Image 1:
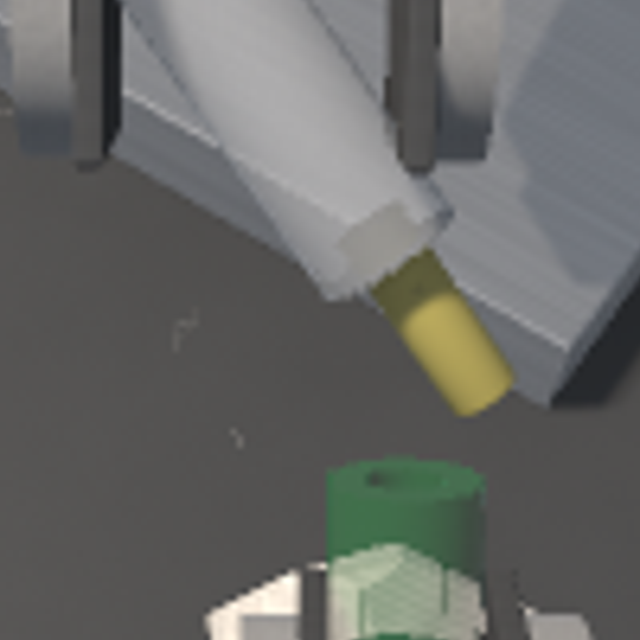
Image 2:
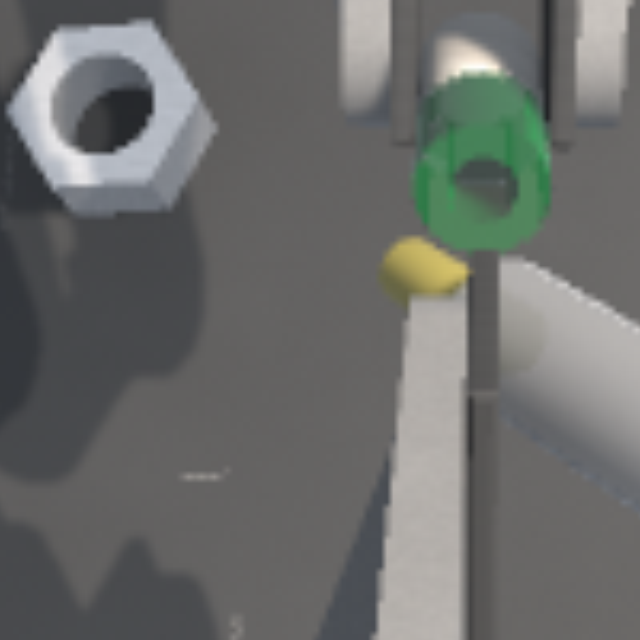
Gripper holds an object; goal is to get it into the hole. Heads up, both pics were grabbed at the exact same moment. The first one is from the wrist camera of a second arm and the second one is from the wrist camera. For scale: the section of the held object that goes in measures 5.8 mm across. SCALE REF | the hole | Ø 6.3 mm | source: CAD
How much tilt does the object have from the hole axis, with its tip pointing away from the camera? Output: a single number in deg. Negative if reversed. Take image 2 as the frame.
0
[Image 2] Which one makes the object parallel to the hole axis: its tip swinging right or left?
Right
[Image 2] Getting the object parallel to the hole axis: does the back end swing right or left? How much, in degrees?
Left, 35 deg
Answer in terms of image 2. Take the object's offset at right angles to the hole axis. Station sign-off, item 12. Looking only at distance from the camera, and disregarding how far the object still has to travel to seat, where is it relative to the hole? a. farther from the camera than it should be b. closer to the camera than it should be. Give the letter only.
a
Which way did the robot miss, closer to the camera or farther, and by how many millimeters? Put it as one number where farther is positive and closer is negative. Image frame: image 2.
+5.2 mm
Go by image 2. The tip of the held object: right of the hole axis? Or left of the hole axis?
Left
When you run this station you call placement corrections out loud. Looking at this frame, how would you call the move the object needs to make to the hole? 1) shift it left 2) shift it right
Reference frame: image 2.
2
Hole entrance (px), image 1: (405, 479)
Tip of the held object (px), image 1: (486, 396)
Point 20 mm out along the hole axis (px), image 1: (410, 219)
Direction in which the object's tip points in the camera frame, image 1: [0.57, 0.79, 0.23]
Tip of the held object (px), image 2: (405, 268)
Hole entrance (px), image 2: (482, 190)
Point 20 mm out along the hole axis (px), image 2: (485, 288)
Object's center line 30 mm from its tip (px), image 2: (624, 408)
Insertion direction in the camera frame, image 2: [0.00, -0.36, 0.93]
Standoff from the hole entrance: 5.3 mm
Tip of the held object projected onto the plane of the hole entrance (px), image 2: (407, 243)
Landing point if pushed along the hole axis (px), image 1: (484, 461)
